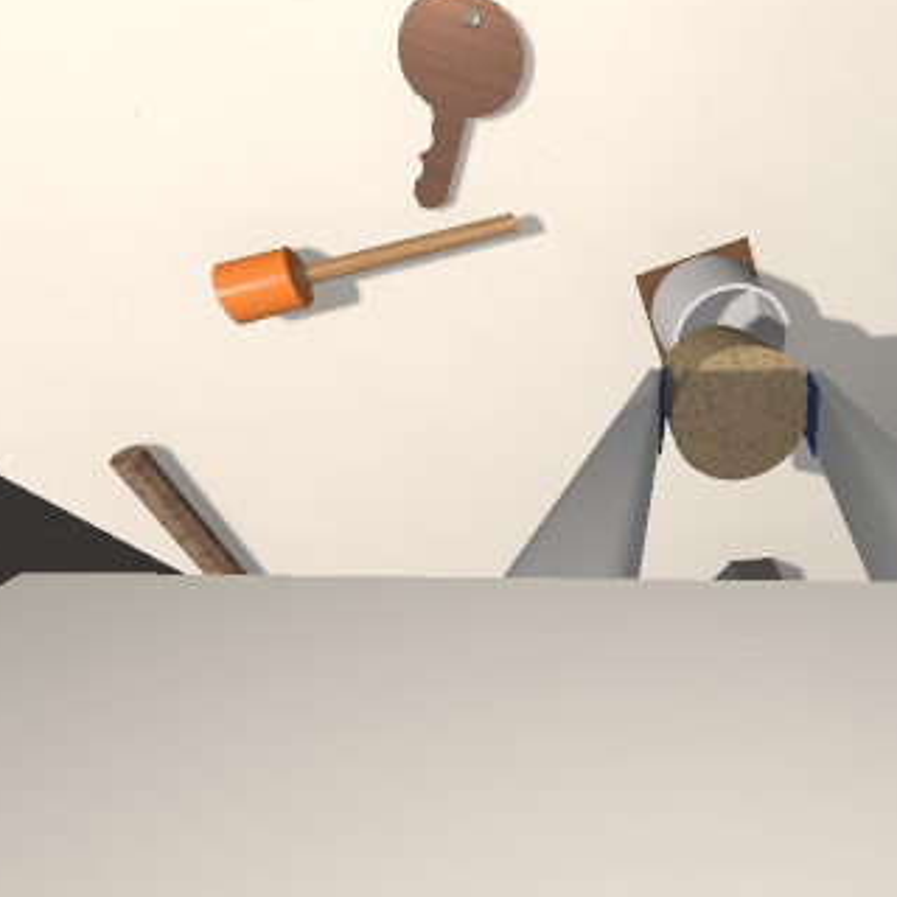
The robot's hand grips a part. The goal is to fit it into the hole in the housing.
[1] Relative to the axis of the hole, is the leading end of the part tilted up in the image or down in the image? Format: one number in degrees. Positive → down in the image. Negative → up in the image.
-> 5
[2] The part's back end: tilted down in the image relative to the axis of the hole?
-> No
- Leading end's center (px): (713, 378)
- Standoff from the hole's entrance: 18.6 mm
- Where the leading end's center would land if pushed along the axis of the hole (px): (695, 350)
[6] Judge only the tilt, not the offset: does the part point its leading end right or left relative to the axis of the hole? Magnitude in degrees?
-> 0 degrees
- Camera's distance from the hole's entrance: 21.5 cm
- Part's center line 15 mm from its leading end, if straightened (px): (730, 404)
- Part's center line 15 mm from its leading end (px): (730, 399)
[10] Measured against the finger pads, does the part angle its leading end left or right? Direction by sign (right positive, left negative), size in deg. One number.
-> -15
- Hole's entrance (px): (732, 342)
